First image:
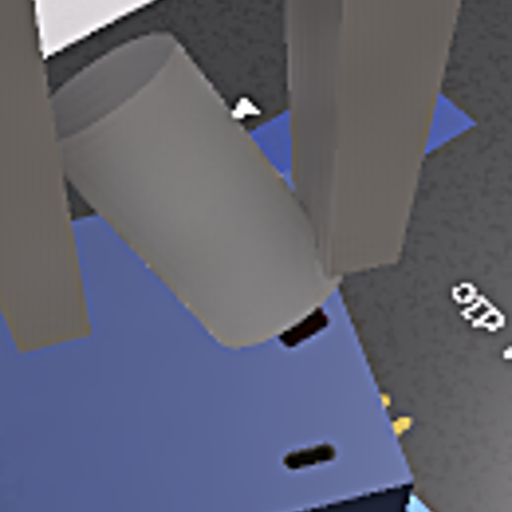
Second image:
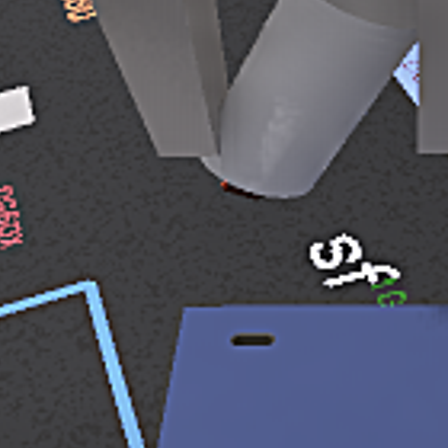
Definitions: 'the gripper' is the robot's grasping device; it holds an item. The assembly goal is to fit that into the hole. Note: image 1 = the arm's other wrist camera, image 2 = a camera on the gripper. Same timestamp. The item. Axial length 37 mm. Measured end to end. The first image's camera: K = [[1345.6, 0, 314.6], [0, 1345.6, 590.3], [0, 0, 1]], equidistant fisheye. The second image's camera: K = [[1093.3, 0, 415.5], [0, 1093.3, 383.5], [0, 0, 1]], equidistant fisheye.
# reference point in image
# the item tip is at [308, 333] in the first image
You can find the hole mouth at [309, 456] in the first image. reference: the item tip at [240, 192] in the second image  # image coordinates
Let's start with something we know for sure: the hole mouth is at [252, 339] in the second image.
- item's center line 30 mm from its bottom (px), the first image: [144, 139]
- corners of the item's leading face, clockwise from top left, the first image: [285, 342], [327, 316], [331, 323], [288, 350]
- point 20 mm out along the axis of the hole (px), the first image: [318, 365]
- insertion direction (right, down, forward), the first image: [-0.05, 0.38, 0.92]
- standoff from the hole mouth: 26 mm
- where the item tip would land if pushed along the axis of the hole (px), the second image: [262, 340]
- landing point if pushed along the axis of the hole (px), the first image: [298, 459]
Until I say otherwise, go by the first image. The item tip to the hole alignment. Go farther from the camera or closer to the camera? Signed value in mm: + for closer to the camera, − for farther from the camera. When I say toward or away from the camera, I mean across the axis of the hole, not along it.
0
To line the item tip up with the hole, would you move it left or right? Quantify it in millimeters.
right, 1 mm
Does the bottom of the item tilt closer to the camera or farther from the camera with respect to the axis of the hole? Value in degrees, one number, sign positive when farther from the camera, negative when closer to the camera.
-2
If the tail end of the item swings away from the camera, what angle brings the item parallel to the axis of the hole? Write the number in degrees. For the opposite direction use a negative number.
-2
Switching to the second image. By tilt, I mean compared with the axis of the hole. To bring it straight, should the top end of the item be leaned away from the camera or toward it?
Lean it 20 degrees away from the camera.
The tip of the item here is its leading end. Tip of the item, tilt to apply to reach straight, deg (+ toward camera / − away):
20°
